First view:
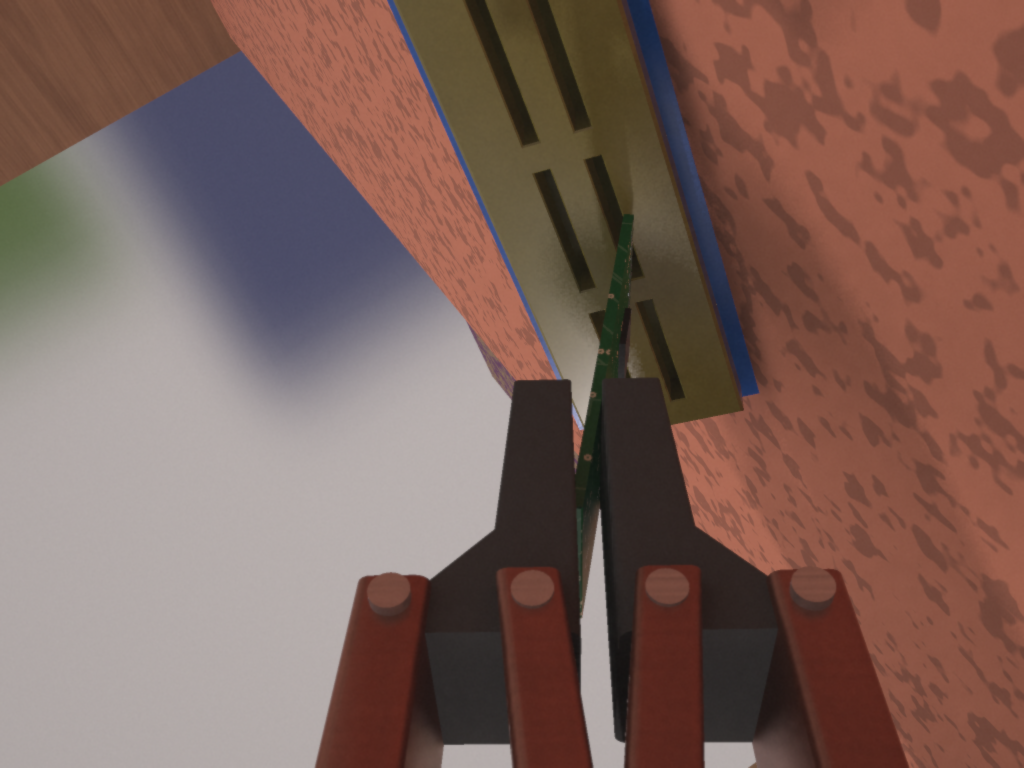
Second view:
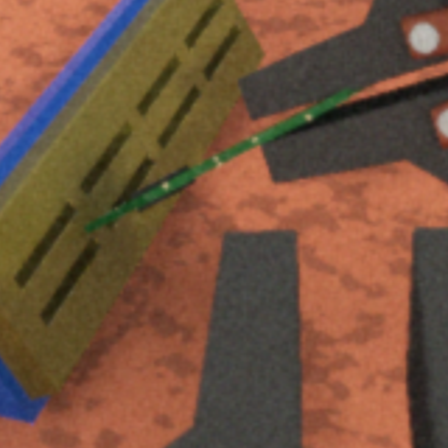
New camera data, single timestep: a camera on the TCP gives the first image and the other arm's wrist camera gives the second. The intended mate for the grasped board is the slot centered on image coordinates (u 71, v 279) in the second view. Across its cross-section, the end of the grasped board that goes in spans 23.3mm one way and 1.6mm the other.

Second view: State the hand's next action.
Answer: Tilt the grasped board's back end 7° toward the bottom of the picture, pivoting on its tip. Roll it 17° anticlockwise, as seen from its back end. Move the grasped board 9 mm toward the bottom of the picture and 18 mm toward the viewer. Then slide it straight in.
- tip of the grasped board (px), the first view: (626, 272)
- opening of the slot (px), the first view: (661, 352)
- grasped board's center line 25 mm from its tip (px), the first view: (608, 377)
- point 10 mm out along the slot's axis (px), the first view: (664, 392)
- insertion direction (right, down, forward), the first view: [0.06, -0.69, 0.72]
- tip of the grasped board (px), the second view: (117, 212)
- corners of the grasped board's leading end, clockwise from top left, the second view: (82, 226), (145, 191), (149, 198), (86, 234)
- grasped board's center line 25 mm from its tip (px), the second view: (217, 160)
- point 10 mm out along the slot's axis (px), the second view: (115, 266)
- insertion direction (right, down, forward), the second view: [-0.83, 0.26, 0.49]
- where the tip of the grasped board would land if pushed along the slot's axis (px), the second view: (110, 214)
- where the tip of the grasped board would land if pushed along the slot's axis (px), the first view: (626, 266)
